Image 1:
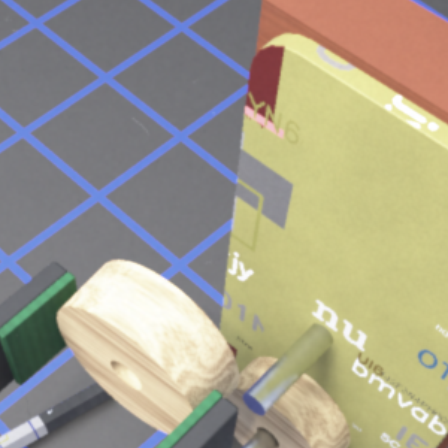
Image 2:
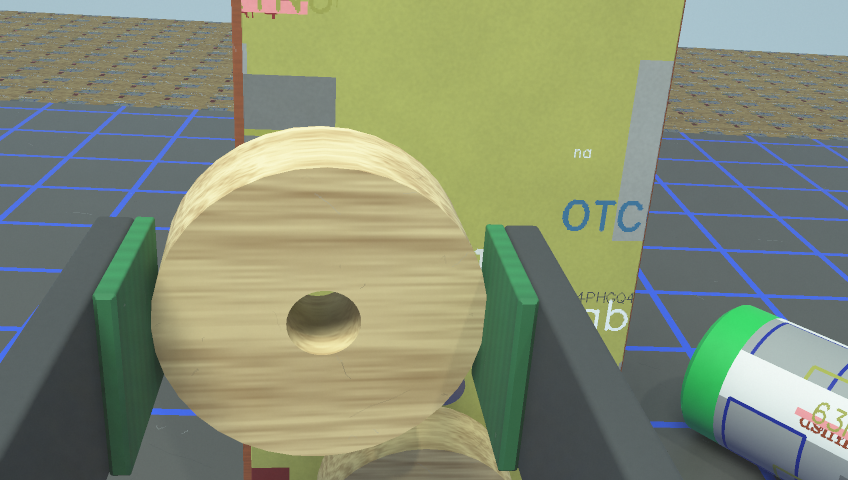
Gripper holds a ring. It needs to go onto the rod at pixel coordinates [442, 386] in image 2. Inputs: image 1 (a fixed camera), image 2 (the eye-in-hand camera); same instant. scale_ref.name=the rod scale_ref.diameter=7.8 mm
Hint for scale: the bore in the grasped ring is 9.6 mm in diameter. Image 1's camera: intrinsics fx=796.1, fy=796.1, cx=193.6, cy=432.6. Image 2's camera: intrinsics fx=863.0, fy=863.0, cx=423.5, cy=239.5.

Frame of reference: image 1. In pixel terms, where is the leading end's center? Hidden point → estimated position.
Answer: [168, 329]
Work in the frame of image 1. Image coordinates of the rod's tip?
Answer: [253, 404]
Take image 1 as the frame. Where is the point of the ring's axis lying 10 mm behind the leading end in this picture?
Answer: [142, 358]
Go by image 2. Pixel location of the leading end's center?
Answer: [318, 266]
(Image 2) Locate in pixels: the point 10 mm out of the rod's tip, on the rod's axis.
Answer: [450, 420]
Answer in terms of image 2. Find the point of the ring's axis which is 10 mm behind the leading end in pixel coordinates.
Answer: [321, 301]
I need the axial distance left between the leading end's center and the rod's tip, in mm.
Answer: 10.5
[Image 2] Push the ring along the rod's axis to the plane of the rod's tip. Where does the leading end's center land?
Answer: [319, 238]
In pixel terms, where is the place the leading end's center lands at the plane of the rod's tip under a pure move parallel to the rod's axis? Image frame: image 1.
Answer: [198, 302]
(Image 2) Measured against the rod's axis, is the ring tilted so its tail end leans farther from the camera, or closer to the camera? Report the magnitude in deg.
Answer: 3° farther
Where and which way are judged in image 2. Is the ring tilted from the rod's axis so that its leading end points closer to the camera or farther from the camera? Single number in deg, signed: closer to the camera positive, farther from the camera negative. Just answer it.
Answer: +3
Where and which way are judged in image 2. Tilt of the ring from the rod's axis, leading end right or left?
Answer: Left
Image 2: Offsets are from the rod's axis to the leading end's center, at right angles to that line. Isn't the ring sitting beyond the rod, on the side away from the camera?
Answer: No
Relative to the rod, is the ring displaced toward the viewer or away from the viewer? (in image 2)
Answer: Toward the viewer
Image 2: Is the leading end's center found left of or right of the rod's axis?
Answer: Left
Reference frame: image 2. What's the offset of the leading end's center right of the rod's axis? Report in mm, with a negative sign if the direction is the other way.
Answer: -17.0
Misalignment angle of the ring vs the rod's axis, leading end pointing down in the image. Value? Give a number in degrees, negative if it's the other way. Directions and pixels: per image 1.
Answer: -4
